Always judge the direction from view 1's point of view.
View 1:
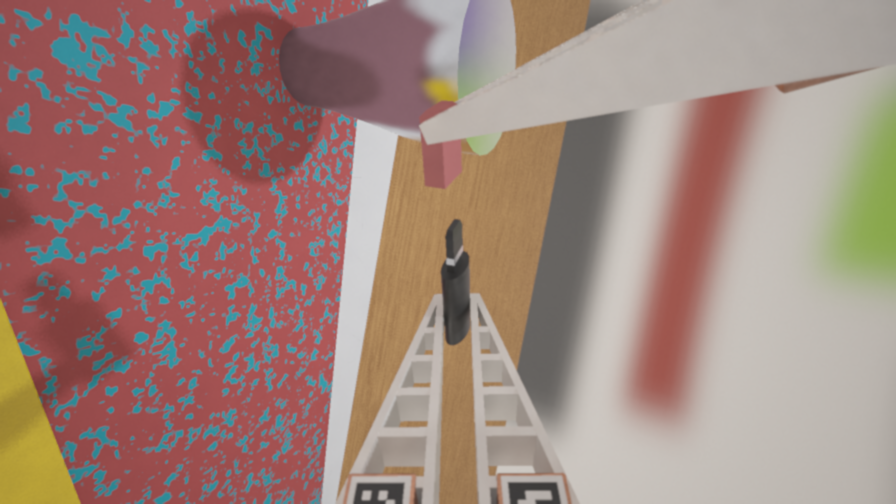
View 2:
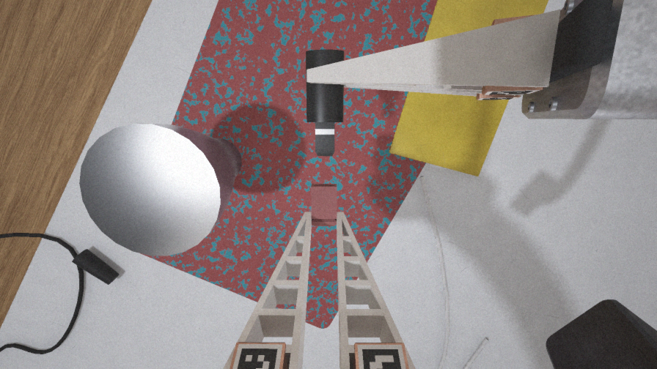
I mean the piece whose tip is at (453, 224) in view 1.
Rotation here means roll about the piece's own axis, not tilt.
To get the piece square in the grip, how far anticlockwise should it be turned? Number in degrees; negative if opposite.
19

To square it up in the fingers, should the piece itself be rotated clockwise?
no
